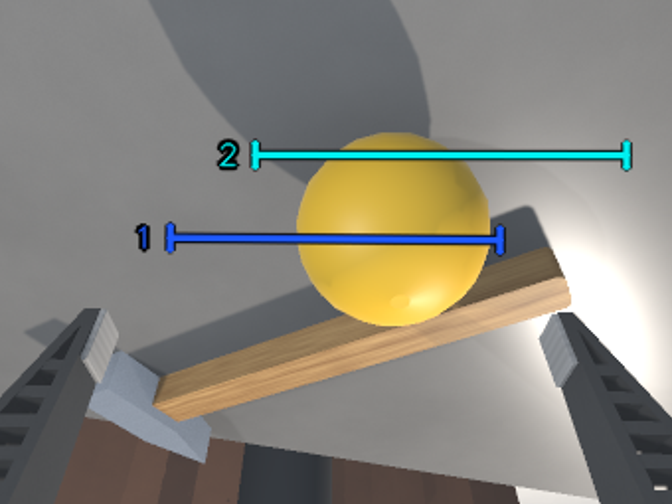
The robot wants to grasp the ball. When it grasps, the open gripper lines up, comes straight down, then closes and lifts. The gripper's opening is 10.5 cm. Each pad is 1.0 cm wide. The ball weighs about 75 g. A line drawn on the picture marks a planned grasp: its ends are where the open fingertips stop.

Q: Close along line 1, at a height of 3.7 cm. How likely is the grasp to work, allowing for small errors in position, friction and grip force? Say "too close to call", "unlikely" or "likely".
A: likely
